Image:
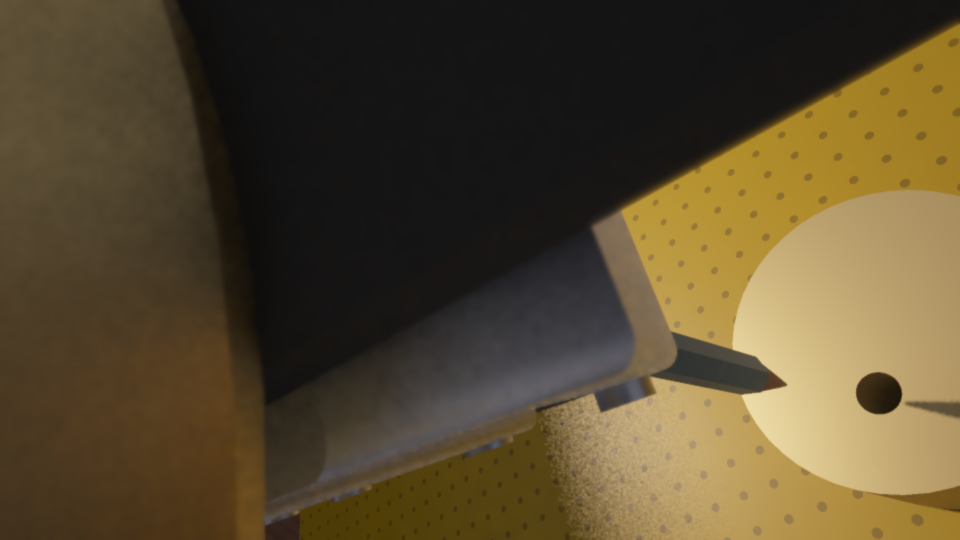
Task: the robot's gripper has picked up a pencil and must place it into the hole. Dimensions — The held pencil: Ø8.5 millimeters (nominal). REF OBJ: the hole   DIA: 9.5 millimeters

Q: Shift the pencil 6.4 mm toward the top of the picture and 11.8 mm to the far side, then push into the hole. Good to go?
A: Not yet. That move goes the wrong way. Tilt the pencil's tail end 2.9° toward the top of the picture and 7.3° to the far side, pivoting on its leading end. Shift the pencil 6.4 mm toward the top of the picture and 11.8 mm to the near side. Then guide it straight in.
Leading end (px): (785, 384)
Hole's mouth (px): (878, 393)
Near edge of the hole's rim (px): (900, 402)
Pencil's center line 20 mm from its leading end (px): (746, 375)
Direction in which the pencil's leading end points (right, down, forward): [0.71, 0.21, 0.67]
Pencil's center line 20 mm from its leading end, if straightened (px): (737, 365)
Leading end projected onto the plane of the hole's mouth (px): (817, 397)
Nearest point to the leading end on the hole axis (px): (848, 379)
